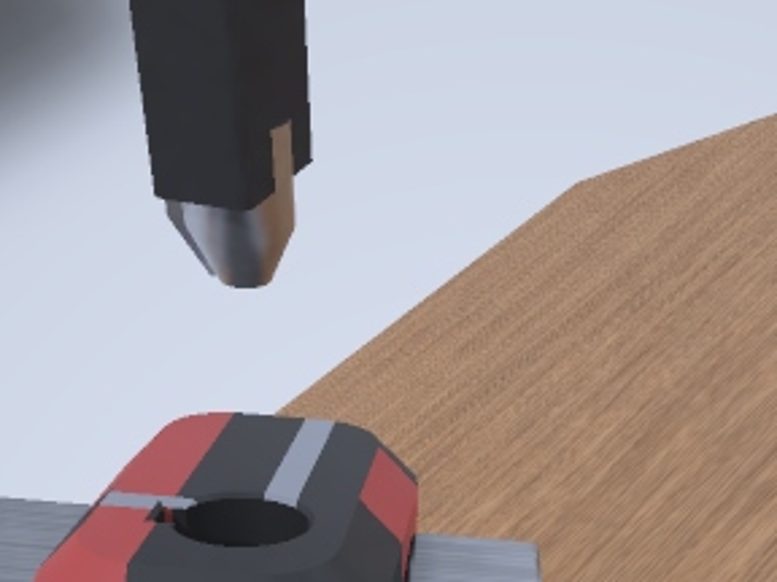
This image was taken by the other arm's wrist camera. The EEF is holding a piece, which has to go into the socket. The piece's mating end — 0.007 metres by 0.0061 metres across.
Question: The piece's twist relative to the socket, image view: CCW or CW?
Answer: CW
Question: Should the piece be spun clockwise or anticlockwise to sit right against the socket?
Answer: anticlockwise
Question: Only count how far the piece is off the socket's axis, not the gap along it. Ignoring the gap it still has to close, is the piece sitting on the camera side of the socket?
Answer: No
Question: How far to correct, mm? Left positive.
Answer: 0.9 mm
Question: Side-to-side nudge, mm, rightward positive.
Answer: -0.9 mm
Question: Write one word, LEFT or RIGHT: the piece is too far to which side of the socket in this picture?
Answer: RIGHT
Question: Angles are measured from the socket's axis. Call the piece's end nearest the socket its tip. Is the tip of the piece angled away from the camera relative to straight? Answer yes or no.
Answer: yes
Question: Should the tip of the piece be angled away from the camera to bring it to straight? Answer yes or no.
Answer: no
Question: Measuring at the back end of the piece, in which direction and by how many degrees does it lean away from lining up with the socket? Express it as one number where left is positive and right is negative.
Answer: +2°
